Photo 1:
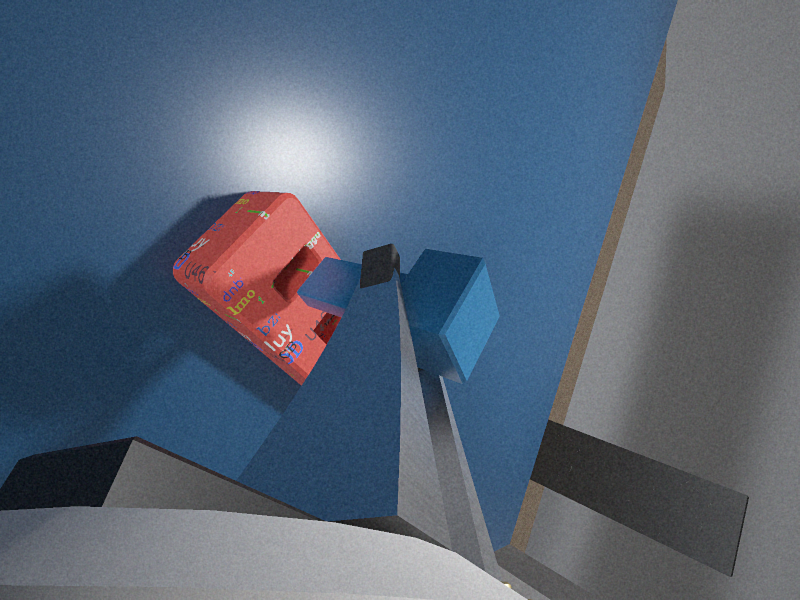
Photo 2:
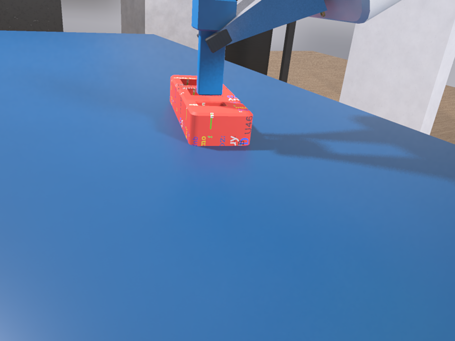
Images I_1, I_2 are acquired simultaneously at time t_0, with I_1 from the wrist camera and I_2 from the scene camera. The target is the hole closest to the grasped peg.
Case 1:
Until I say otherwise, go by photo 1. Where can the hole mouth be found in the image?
(298, 273)
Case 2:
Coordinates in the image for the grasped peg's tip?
(316, 280)
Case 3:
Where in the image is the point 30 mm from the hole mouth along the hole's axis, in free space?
(356, 287)
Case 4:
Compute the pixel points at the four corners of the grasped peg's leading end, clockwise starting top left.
(324, 258), (333, 271), (307, 303), (297, 291)
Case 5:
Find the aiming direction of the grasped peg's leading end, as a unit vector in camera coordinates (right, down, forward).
[-0.79, -0.21, 0.57]
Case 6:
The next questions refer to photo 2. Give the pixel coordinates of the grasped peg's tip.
(209, 94)
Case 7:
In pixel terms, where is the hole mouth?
(210, 103)
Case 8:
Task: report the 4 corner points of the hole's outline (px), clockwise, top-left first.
(196, 101), (222, 101), (225, 105), (198, 105)
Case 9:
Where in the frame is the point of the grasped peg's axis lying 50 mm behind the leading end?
(212, 21)
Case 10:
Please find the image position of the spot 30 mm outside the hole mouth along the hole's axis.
(213, 61)
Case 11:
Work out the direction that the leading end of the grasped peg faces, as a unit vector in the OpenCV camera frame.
[-0.07, 0.91, 0.40]
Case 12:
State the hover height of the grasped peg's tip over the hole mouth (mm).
6 mm
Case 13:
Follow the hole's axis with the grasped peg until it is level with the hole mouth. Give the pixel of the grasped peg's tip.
(208, 102)
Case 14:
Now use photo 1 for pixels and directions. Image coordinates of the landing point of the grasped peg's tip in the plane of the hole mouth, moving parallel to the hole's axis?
(305, 278)
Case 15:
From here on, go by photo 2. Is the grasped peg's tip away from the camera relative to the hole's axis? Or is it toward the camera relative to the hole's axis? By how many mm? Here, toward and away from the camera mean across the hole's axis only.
away, 4 mm
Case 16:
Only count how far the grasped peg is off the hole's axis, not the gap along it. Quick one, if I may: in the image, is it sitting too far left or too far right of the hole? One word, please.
left
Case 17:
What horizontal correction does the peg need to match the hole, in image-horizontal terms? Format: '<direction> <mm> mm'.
right 2 mm
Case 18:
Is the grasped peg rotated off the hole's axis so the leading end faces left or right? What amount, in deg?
right, 1°
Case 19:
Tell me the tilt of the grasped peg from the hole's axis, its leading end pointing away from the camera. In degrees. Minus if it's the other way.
-2
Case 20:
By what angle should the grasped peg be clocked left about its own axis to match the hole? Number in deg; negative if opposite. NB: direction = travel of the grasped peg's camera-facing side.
-1
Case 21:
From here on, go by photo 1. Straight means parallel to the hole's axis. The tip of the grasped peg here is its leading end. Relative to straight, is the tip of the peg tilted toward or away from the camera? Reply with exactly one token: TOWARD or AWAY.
TOWARD
